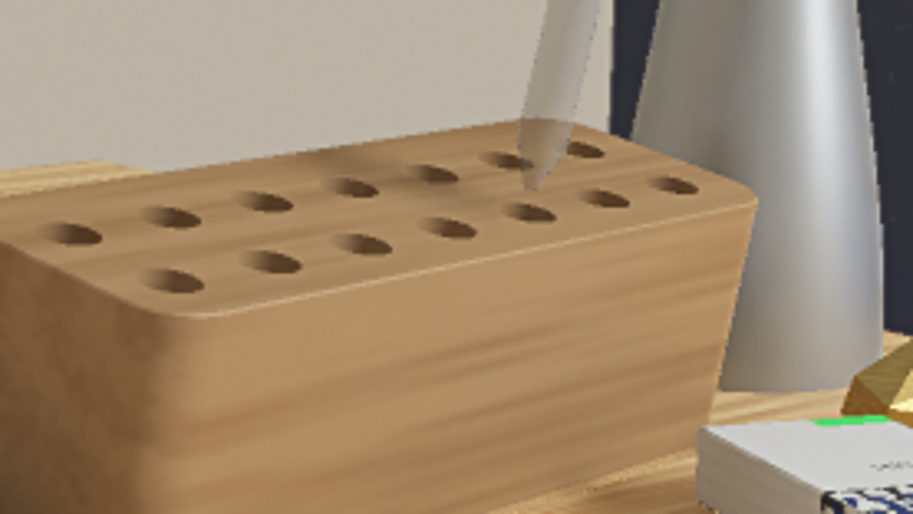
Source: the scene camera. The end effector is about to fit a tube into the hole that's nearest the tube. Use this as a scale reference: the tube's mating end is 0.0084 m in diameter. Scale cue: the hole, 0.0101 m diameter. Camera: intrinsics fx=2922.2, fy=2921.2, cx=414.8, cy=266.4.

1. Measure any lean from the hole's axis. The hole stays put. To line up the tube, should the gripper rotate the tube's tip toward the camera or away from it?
Rotate the tip 12° away from the camera.
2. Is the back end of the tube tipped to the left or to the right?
right
